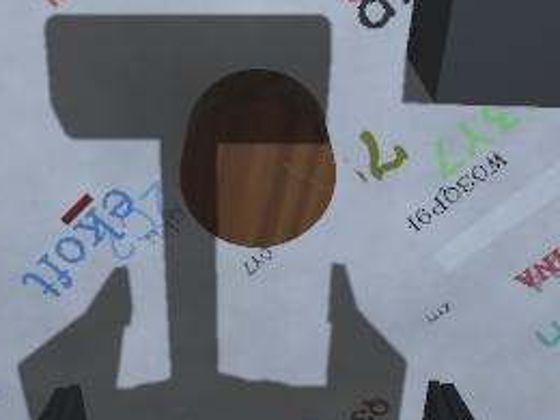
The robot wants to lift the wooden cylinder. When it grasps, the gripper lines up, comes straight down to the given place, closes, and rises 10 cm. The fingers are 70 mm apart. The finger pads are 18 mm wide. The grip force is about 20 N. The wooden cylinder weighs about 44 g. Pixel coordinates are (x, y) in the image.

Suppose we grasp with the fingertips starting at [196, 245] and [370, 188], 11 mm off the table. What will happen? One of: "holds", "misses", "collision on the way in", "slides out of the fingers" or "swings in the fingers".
slides out of the fingers
